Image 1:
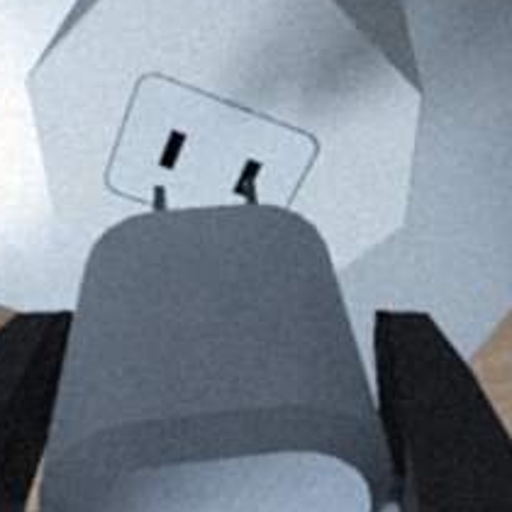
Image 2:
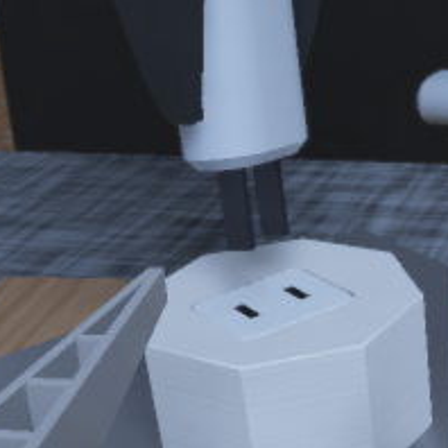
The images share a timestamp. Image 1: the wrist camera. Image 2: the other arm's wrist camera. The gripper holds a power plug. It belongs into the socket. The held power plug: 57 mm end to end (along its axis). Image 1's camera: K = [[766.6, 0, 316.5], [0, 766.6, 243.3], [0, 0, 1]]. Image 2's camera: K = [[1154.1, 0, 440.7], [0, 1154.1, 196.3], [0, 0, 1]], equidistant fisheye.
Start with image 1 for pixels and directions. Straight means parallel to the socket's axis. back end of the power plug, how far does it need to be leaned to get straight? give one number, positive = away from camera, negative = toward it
+9°
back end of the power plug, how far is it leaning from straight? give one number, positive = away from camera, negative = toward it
-9°
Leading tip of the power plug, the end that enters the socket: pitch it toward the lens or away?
Toward the lens
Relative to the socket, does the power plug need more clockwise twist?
Yes.
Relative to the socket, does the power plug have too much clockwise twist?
No.
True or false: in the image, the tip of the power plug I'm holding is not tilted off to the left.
False
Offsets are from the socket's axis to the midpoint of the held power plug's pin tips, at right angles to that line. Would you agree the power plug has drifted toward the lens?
Yes
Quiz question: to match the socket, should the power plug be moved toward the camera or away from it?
Away from it
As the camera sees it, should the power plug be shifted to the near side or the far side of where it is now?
the far side
